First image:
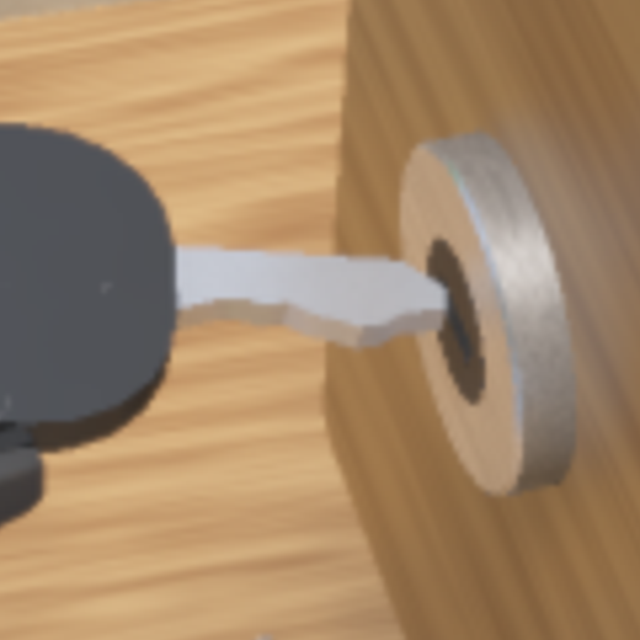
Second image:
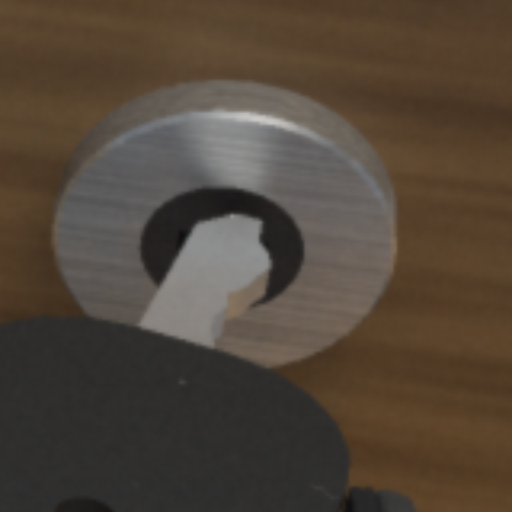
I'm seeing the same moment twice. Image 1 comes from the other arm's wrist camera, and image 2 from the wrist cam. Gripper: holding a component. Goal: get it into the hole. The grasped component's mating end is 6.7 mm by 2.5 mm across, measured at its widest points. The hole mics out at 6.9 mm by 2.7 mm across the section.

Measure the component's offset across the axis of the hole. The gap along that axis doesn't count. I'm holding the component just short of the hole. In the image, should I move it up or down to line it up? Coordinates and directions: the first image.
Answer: down
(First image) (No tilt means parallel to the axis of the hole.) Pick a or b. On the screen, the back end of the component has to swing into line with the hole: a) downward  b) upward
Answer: a
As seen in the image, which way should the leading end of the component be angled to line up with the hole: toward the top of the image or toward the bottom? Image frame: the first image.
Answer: top
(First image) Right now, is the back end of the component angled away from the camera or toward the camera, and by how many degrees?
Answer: Away from the camera, 2 degrees
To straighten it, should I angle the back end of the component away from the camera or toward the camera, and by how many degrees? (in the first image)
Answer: Toward the camera, 2 degrees
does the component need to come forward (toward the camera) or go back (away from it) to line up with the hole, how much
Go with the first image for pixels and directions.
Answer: back, 3.8 mm
